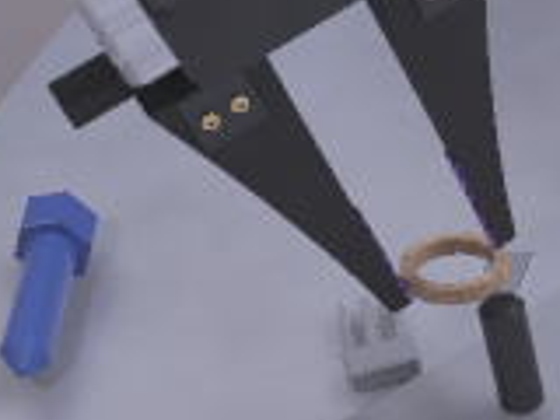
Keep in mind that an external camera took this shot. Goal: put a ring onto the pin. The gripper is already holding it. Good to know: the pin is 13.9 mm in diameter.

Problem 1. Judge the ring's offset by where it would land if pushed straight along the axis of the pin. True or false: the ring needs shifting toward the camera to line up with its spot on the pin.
True
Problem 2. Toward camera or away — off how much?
12.5 mm away from the camera.
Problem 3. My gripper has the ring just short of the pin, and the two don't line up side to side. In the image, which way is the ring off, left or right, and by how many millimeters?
Left, 10.9 mm
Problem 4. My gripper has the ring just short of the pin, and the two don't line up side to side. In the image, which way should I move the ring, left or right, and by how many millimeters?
Right, 10.9 mm
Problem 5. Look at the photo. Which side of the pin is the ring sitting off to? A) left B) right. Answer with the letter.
A
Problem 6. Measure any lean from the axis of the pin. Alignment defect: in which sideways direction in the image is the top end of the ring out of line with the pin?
Right
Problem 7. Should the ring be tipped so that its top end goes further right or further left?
left
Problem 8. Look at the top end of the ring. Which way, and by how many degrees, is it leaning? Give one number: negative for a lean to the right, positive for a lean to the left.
-5°
